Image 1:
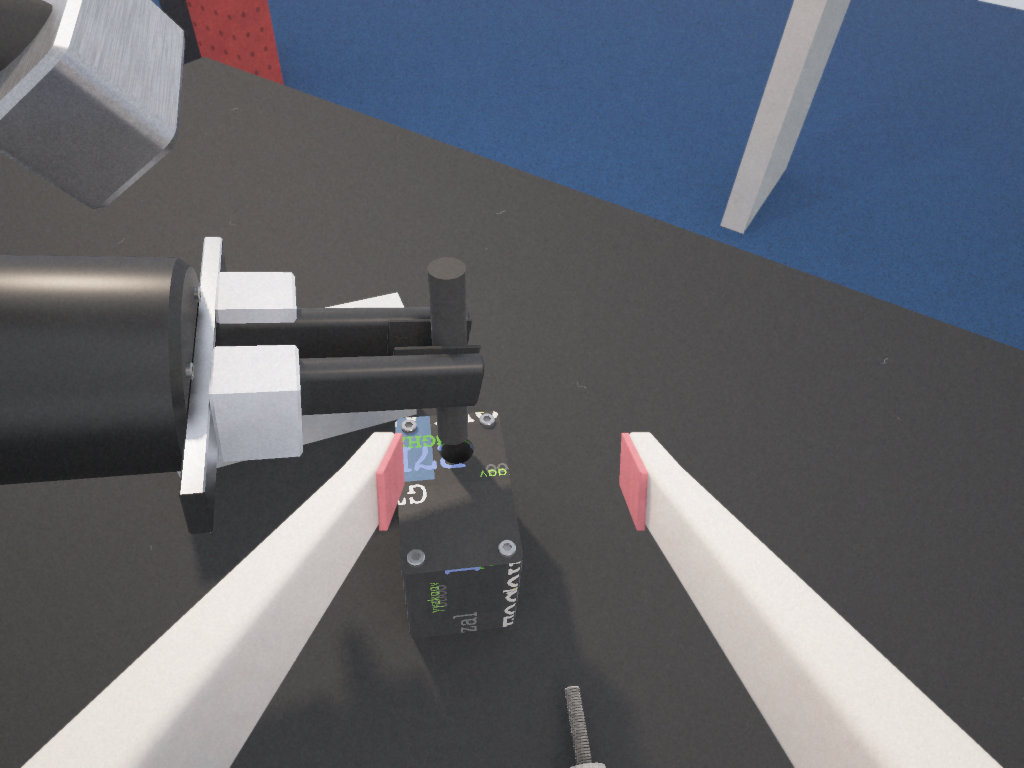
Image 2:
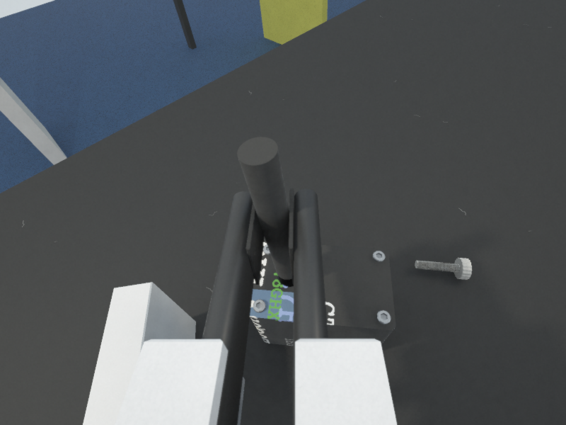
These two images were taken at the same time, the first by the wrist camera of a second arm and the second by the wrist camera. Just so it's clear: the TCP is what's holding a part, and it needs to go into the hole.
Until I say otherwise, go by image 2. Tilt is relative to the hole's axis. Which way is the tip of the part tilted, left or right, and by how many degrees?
Right, 2 degrees

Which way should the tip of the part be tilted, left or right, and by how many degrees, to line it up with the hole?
Left, 2 degrees

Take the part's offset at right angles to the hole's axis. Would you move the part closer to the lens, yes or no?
No

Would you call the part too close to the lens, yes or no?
Yes

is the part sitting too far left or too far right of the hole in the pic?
too far left
